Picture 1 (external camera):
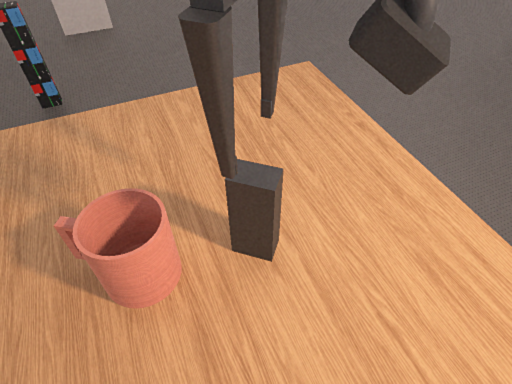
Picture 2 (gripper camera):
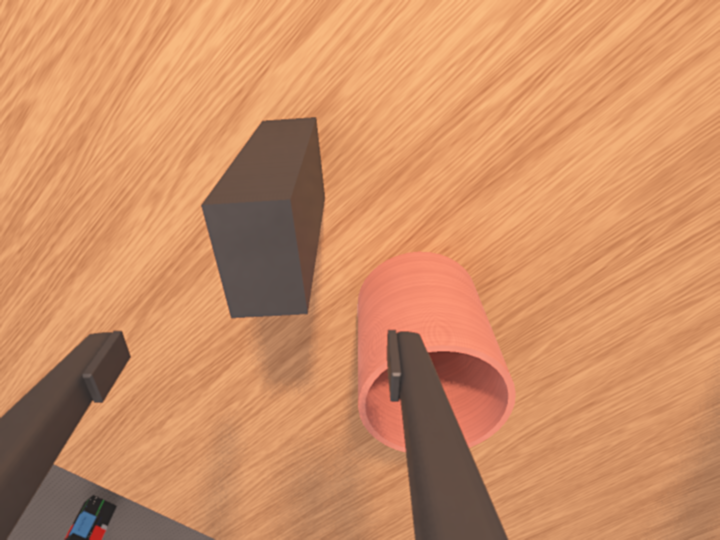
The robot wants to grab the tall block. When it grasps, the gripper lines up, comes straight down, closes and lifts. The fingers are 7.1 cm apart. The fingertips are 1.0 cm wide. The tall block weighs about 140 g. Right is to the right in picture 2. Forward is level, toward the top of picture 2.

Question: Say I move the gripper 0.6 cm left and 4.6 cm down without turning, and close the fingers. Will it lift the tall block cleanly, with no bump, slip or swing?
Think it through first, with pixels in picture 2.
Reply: Open fingertips: [164, 258] and [361, 258]
Their height above the table: 10.9 cm
Way in: clear.
The fingers overlap it by 0.4 cm from their tips.
Width at the pads: 2.9 cm
Once gripped, the pads press on it head-on.
Weight: about 140 g
Center of mass: [281, 200], 0.1 cm horizontally from the middle of where it's gripped
The pads can hold that.
Answer: Yes.
